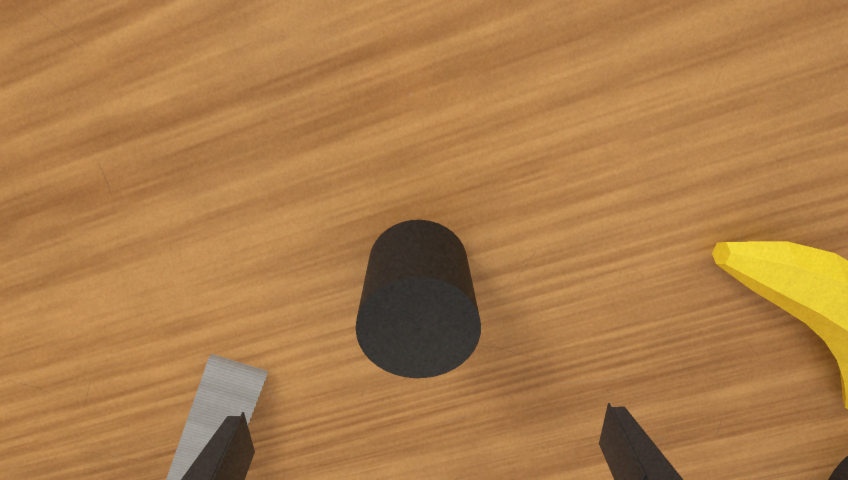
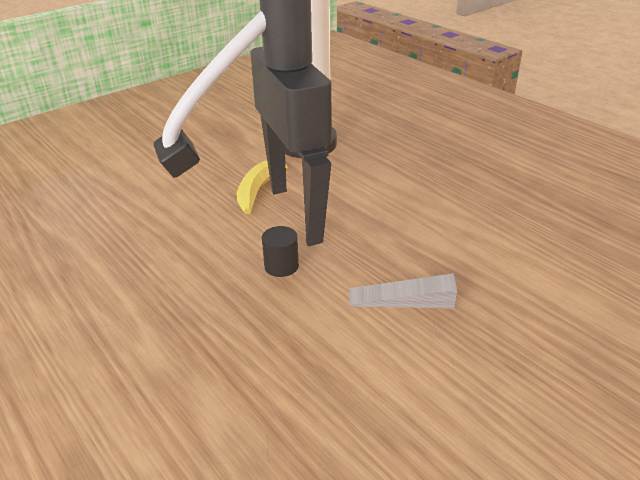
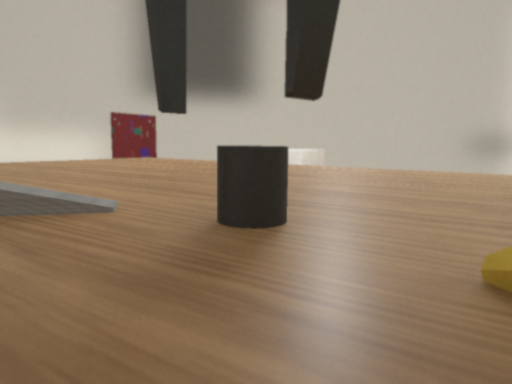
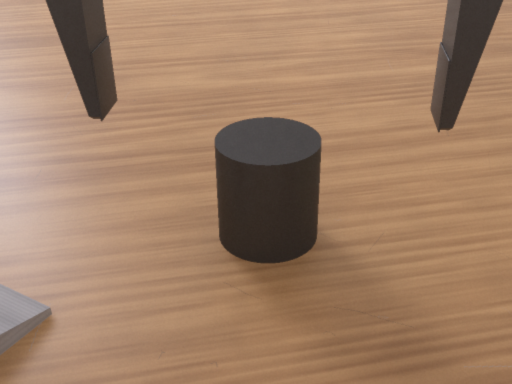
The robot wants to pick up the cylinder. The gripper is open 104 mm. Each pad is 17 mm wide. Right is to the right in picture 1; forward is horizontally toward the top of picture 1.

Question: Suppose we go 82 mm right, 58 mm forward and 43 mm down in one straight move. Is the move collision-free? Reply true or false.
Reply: false
